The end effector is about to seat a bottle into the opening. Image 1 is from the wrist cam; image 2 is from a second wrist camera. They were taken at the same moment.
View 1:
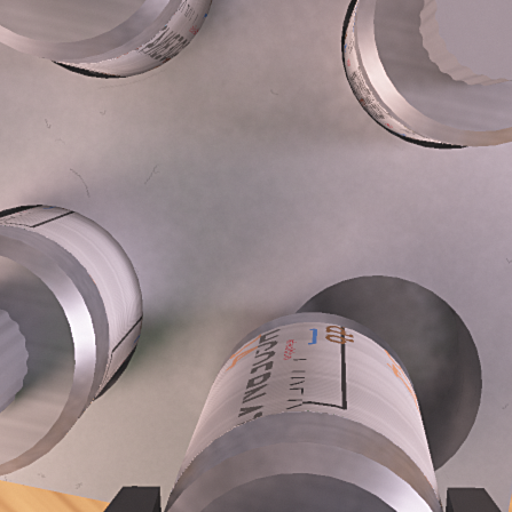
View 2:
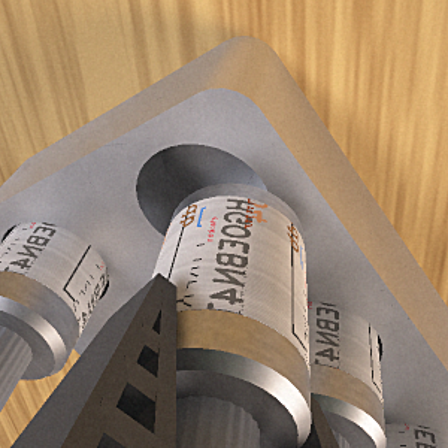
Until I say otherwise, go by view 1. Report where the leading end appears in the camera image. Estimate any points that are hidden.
[313, 408]
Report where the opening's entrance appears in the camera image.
[376, 382]
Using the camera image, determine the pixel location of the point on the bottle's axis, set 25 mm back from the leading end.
[307, 502]
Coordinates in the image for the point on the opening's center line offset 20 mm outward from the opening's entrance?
[389, 433]
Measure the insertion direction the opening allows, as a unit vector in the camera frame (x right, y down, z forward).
[-0.01, 0.03, 1.00]
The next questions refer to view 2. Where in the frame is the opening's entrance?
[202, 202]
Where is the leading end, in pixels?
[237, 232]
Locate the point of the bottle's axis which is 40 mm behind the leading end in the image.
[212, 405]
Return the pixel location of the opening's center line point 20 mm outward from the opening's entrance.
[178, 266]
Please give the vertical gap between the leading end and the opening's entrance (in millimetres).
3.4 mm
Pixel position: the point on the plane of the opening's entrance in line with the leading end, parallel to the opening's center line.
[239, 222]
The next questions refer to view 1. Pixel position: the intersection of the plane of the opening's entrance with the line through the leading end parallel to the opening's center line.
[313, 400]
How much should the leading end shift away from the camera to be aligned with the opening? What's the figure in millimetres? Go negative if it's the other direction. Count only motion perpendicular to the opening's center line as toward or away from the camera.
-1.5
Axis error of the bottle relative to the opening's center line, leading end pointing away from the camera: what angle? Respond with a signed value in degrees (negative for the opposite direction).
-4
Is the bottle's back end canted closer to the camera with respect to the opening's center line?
No
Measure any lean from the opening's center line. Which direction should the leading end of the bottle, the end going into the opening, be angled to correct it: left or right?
left
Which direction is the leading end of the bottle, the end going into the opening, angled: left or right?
right
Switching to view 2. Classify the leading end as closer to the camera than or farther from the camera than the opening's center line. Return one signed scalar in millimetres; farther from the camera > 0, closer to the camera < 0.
2.4
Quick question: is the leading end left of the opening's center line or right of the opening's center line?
Right
